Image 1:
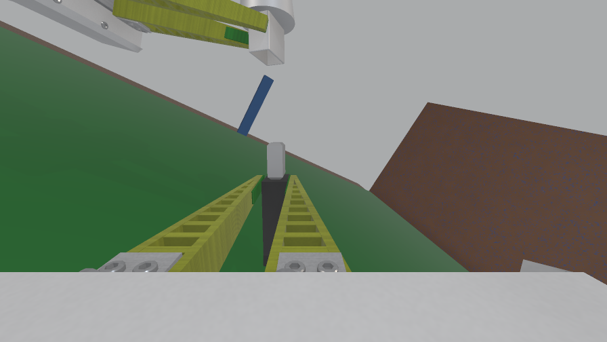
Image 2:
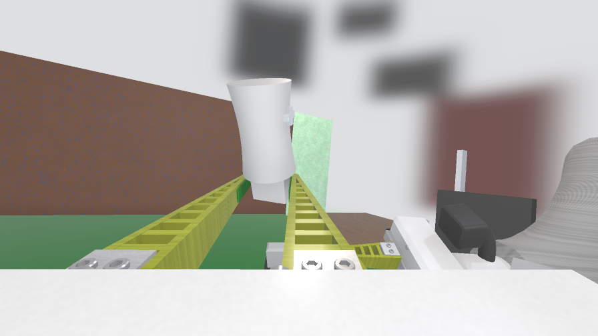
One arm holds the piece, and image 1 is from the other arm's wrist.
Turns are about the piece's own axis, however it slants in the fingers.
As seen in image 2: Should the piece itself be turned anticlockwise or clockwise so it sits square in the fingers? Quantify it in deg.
Anticlockwise, 18 deg
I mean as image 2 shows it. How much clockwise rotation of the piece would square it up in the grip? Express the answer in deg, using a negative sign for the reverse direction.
-18
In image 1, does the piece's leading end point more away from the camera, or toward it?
Toward
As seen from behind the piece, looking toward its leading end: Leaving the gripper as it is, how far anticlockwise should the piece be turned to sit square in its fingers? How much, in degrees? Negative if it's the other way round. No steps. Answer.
18
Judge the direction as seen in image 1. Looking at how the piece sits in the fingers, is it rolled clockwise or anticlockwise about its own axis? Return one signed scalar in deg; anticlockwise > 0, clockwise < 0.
18
